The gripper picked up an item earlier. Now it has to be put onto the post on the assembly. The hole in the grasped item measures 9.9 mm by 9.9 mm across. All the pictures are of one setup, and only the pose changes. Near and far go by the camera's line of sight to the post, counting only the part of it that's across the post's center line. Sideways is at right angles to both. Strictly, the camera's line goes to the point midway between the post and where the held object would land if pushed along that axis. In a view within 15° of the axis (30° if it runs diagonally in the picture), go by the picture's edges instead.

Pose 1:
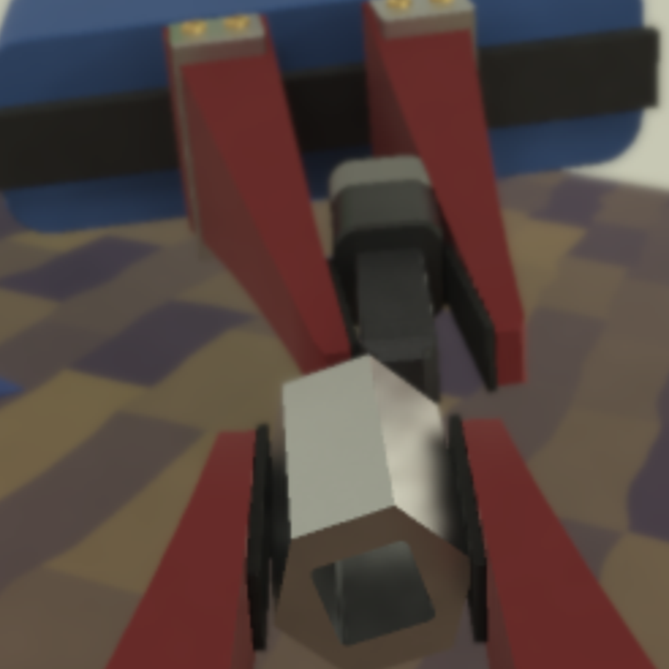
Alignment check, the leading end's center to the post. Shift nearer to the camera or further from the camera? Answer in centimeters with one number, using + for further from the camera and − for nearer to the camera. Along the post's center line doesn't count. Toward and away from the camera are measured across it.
-0.01

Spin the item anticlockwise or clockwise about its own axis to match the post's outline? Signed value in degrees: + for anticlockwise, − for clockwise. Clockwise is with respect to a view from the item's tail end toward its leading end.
-15
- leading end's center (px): [351, 432]
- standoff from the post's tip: 1.21 cm

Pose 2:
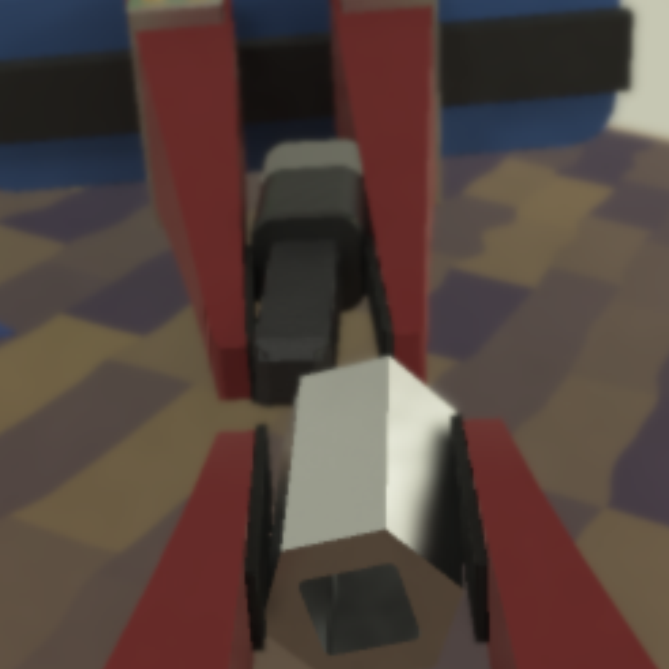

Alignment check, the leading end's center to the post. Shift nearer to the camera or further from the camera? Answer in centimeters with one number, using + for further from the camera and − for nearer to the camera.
0.00

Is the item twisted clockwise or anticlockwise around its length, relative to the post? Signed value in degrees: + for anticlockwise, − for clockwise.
14
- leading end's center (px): [367, 429]
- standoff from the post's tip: 0.98 cm

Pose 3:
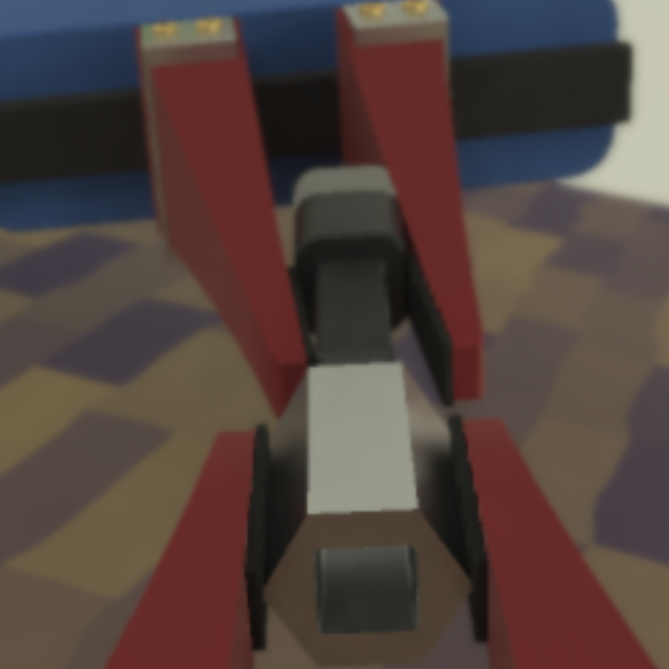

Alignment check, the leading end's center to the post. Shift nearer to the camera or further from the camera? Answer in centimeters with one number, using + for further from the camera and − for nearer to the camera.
0.00

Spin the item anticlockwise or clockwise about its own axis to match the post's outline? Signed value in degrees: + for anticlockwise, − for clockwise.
0
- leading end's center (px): [358, 433]
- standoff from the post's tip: 0.99 cm

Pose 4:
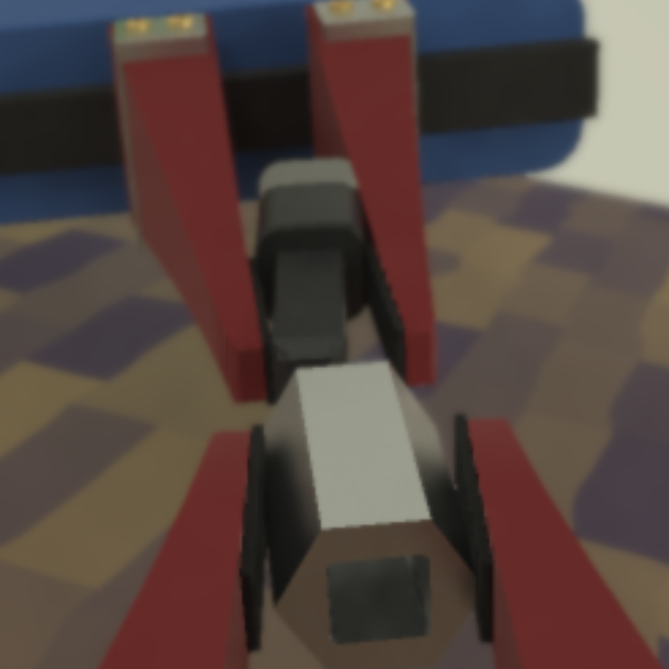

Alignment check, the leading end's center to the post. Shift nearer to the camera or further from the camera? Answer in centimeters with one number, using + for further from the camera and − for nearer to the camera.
0.04

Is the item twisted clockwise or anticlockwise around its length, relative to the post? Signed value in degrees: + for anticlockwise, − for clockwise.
0
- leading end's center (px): [345, 431]
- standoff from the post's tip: 1.47 cm

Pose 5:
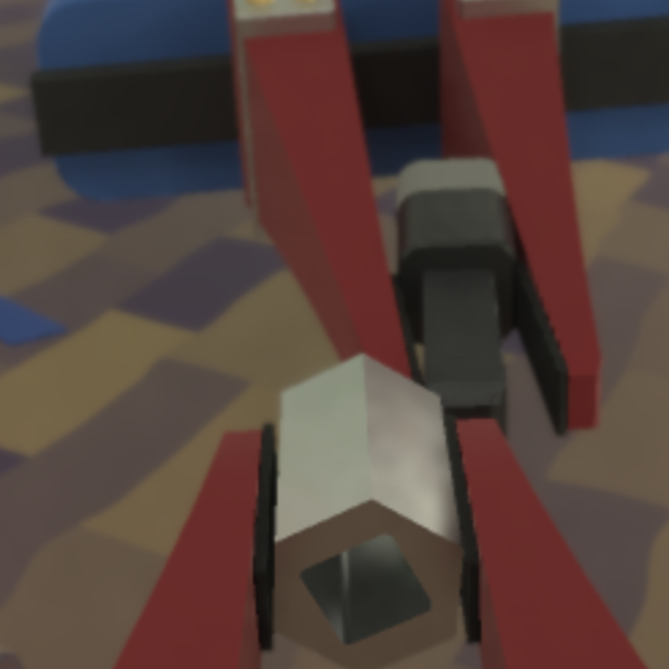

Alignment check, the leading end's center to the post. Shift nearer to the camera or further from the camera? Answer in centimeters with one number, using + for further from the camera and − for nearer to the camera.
-0.02

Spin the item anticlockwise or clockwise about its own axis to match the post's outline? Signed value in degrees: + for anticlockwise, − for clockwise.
-25
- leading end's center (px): [358, 433]
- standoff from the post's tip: 0.09 cm

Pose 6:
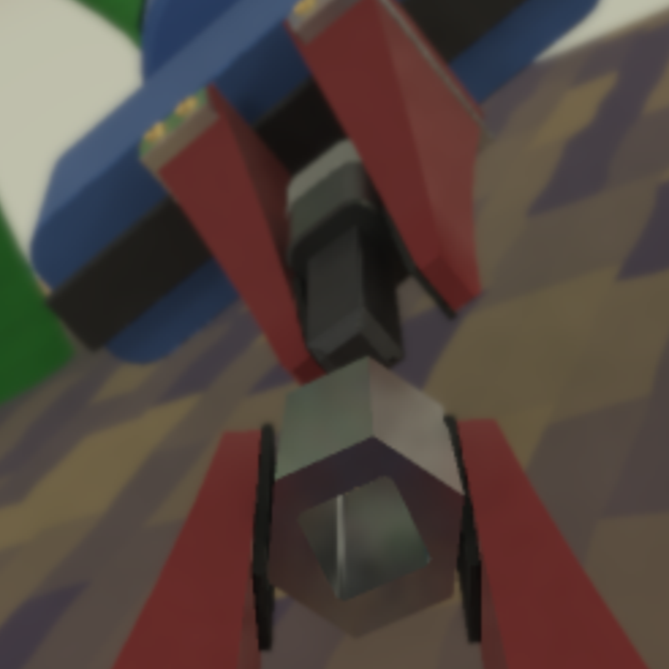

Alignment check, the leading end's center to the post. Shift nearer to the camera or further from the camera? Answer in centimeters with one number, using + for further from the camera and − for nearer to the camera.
-0.01

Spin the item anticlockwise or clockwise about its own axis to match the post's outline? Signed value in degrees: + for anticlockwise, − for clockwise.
13
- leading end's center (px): [360, 441]
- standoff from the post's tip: 2.19 cm

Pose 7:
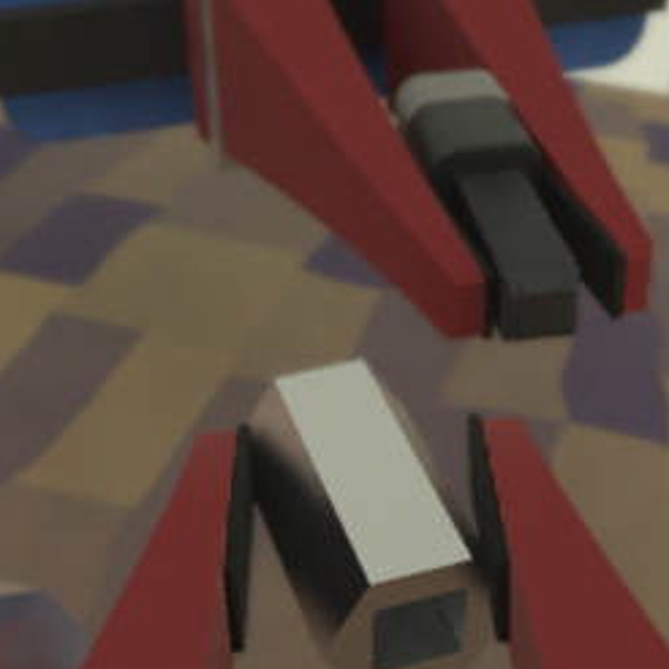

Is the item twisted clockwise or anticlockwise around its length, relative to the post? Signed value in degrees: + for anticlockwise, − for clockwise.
0
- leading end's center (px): [318, 426]
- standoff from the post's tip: 1.22 cm
